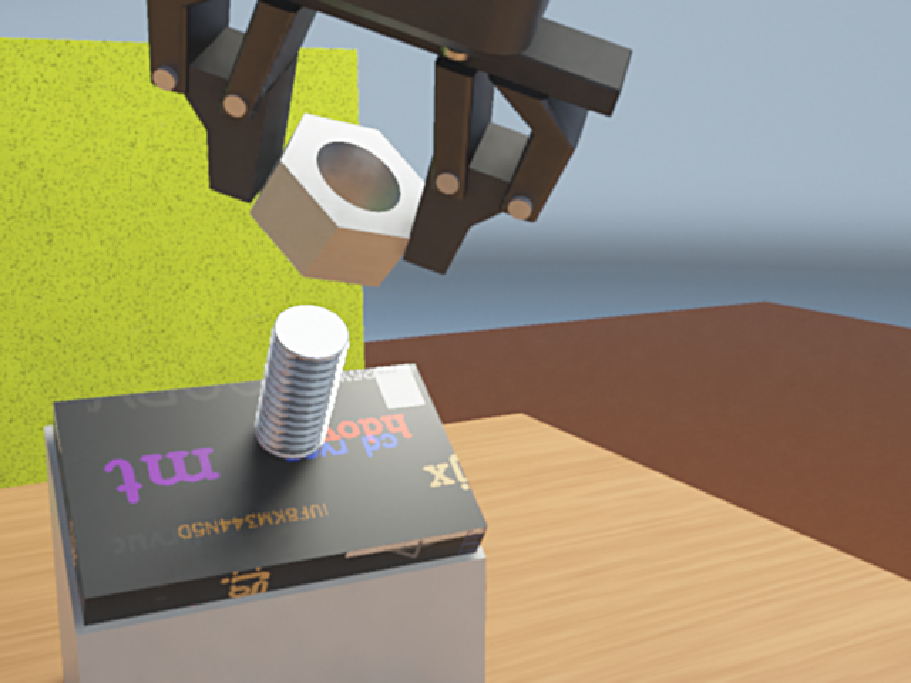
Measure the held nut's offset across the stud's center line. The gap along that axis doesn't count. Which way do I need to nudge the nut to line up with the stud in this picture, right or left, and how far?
Right, 2 mm
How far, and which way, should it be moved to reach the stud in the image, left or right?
2 mm right
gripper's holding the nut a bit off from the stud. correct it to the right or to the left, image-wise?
to the right
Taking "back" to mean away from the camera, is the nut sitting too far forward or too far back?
too far forward
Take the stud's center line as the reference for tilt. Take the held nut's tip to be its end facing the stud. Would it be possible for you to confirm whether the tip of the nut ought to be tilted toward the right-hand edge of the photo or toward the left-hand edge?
It ought to be tilted toward the right-hand edge.
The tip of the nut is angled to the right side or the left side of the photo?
It is angled to the left side.
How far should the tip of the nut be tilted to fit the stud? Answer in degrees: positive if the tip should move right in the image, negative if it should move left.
+17°
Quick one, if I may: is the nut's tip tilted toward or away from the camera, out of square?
Away
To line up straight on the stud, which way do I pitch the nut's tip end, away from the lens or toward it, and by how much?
Toward the lens, 3°
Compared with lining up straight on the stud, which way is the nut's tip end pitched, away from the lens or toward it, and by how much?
Away from the lens, 3°
